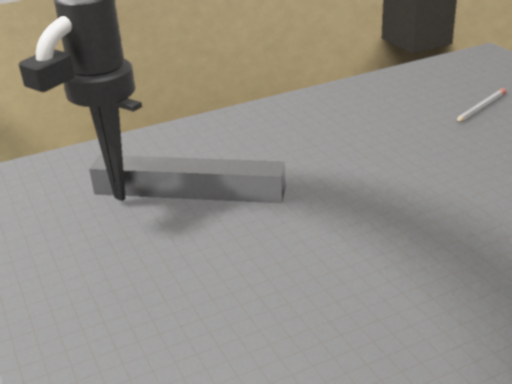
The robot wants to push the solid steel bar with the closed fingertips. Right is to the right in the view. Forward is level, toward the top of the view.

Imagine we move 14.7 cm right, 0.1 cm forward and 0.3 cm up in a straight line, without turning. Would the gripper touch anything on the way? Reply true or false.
true
